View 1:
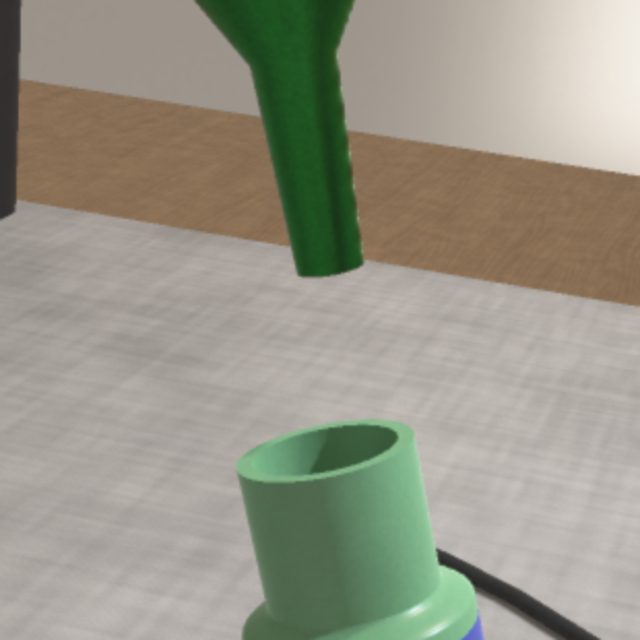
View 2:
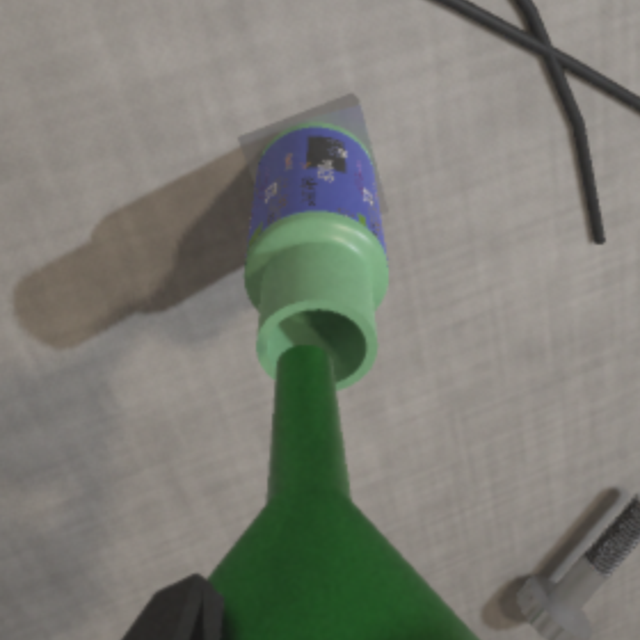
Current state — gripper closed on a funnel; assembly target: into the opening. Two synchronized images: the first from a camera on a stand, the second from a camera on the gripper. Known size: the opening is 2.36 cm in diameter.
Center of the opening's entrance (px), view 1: (325, 449)
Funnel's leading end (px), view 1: (330, 268)
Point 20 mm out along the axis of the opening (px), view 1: (300, 328)
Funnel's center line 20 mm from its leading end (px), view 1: (308, 146)
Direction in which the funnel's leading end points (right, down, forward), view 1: [0.17, 0.92, 0.35]
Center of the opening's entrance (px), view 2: (317, 348)
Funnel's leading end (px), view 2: (304, 366)
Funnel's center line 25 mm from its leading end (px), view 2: (307, 467)
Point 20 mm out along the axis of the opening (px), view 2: (317, 409)
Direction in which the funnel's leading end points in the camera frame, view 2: [-0.04, -0.54, 0.84]
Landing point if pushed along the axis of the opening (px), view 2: (305, 290)
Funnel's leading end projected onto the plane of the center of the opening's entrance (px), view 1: (358, 414)
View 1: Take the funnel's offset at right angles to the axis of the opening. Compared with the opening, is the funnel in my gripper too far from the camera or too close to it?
It's too far from the camera.
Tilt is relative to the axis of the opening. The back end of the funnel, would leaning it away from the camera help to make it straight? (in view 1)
Yes
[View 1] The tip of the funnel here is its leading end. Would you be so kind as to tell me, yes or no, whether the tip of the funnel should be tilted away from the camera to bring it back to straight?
No
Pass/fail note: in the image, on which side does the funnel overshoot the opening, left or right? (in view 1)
Right
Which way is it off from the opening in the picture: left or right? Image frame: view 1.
Right
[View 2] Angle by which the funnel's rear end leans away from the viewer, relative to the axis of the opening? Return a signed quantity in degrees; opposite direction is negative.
1
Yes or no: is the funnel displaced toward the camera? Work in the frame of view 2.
Yes
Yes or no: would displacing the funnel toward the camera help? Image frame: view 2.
No
